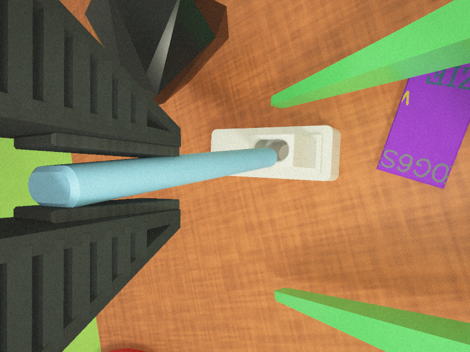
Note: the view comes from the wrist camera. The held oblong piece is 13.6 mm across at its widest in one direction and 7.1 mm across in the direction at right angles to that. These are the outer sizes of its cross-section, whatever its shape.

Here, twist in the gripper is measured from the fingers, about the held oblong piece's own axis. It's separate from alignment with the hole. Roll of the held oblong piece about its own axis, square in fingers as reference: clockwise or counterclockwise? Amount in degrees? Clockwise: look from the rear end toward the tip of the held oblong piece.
0 degrees
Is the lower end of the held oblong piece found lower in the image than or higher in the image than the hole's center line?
lower
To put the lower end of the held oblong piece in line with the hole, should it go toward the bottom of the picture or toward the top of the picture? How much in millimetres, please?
up, 3.3 mm
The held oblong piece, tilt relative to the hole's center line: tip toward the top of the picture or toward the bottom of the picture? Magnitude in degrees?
up, 6 degrees
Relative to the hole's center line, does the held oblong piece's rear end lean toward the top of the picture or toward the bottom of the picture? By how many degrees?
down, 6 degrees
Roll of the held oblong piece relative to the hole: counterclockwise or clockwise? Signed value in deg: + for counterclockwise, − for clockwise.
3
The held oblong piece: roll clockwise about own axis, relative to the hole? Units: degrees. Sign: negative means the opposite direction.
-3
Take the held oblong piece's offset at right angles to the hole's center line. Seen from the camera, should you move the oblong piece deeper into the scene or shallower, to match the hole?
Shallower
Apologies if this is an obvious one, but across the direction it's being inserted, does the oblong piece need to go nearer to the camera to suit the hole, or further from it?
nearer
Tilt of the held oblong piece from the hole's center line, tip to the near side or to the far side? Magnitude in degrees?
far side, 4 degrees
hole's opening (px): [270, 149]
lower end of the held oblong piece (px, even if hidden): [261, 157]
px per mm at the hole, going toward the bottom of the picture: 2.7
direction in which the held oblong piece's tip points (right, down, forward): [0.50, -0.11, 0.86]
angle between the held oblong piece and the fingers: 7 degrees
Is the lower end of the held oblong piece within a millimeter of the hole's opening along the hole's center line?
yes
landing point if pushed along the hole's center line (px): [262, 157]
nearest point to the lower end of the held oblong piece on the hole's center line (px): [268, 149]
